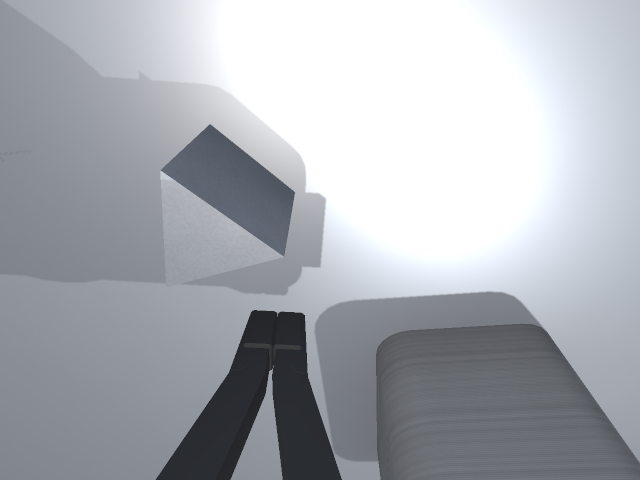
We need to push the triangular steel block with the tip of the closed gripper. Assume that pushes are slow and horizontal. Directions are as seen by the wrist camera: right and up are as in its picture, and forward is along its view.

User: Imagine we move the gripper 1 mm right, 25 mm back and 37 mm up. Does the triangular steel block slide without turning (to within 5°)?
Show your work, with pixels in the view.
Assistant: The push goes from (278, 323) to (271, 213).
In the view, it goes mostly up.
The center of mass is at (224, 206).
The push's line passes right of the center of mass.
Pushing up, right of the center of mass, turns it counterclockwise.
Answer: No.
